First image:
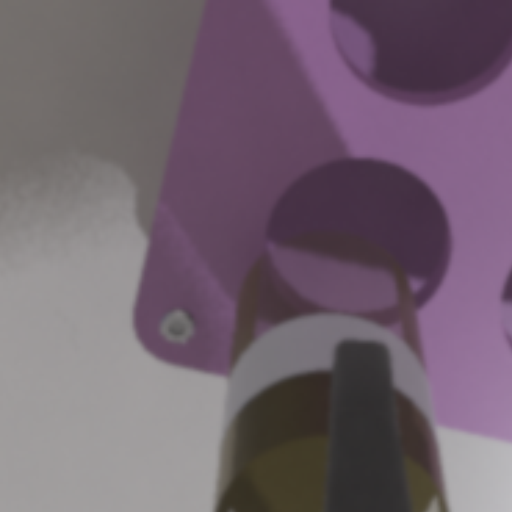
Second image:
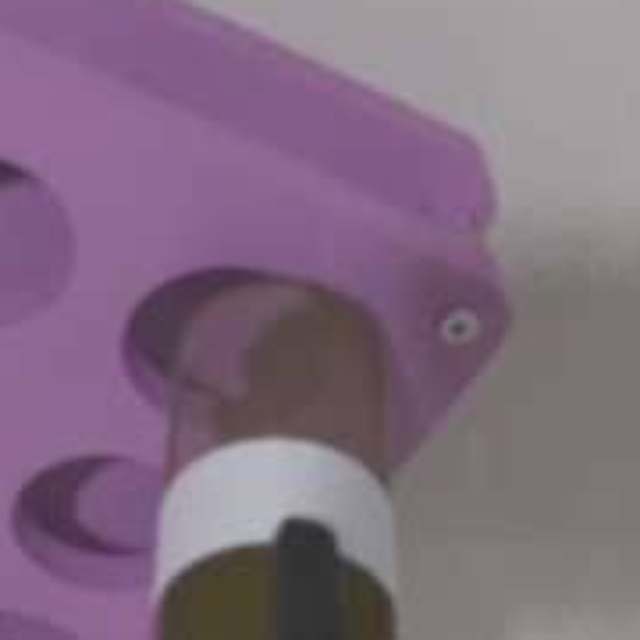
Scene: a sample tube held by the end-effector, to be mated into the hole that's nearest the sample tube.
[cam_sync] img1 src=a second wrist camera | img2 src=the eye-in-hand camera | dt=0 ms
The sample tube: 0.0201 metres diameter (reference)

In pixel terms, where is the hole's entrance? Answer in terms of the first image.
(358, 246)
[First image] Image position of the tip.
(325, 310)
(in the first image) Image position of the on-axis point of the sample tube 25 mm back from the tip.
(328, 417)
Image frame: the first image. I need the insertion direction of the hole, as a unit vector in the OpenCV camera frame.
[-0.03, -0.50, 0.87]
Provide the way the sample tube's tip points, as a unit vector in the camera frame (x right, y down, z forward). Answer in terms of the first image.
[-0.03, -0.50, 0.87]
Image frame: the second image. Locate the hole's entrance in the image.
(228, 352)
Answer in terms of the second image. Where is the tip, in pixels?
(277, 352)
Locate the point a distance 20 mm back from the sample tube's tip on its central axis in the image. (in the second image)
(276, 499)
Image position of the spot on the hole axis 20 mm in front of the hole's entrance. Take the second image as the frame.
(222, 492)
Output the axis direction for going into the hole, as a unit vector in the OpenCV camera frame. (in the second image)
[0.02, -0.70, 0.71]
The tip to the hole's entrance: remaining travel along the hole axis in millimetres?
5.5 mm
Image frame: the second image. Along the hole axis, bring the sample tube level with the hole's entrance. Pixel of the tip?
(278, 316)
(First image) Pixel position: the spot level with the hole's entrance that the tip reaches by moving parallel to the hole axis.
(325, 291)
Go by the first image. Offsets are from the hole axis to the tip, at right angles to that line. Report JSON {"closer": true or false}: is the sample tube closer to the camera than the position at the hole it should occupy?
{"closer": false}
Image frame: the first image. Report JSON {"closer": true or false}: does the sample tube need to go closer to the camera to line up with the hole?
{"closer": true}
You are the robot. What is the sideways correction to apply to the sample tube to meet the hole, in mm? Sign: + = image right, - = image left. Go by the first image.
+4.0 mm
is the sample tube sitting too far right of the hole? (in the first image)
no
